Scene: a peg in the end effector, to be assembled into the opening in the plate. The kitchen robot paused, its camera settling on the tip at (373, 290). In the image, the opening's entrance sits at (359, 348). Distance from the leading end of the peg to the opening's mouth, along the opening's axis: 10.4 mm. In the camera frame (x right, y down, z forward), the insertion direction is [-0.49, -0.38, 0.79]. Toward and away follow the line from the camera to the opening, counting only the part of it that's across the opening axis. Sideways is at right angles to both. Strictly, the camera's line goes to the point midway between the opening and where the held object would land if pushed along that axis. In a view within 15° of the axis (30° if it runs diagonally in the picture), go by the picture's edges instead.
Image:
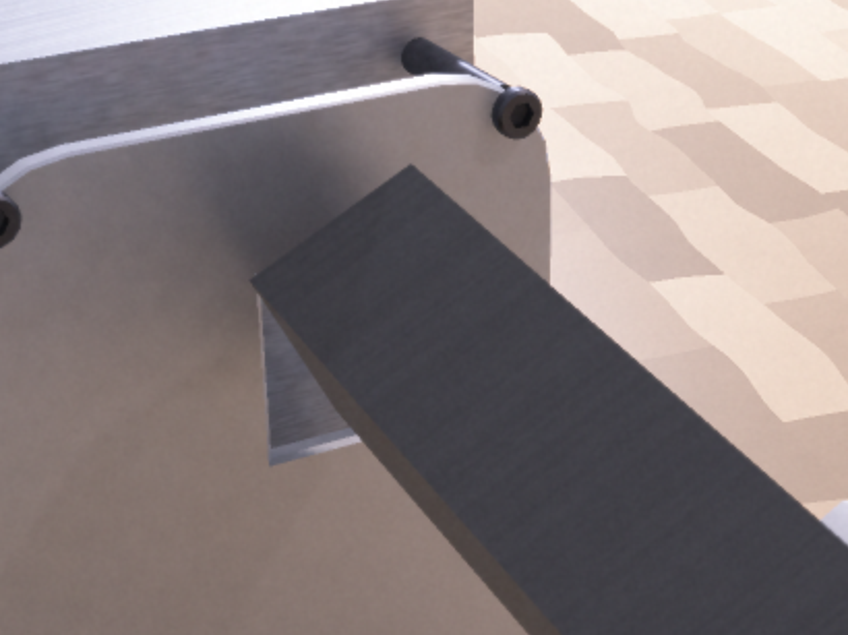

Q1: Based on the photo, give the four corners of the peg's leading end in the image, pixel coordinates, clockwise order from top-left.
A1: (248, 280), (411, 163), (488, 300), (337, 411)
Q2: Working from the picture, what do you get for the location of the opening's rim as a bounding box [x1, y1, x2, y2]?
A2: [261, 236, 449, 460]
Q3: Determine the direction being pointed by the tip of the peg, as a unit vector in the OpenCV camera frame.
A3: [-0.46, -0.45, 0.76]
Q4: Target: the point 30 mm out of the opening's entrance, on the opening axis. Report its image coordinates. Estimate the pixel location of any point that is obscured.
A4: (478, 451)
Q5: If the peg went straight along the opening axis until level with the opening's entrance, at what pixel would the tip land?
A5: (334, 259)
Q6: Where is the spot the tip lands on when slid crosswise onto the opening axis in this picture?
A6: (398, 381)
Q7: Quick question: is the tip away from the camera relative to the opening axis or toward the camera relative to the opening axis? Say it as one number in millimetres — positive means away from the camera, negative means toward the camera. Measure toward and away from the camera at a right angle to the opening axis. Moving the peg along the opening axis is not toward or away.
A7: -11.2
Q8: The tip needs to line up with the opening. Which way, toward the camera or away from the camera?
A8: Away
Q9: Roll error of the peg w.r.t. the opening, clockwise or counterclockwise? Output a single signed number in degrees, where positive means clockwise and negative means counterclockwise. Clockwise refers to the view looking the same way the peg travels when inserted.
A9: -27
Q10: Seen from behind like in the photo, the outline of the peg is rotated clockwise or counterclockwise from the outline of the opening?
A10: counterclockwise
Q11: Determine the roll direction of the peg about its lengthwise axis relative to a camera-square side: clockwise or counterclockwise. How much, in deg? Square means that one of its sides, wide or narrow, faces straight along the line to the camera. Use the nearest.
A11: Clockwise, 10°
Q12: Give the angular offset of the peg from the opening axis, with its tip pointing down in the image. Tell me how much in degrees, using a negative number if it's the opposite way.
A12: -4
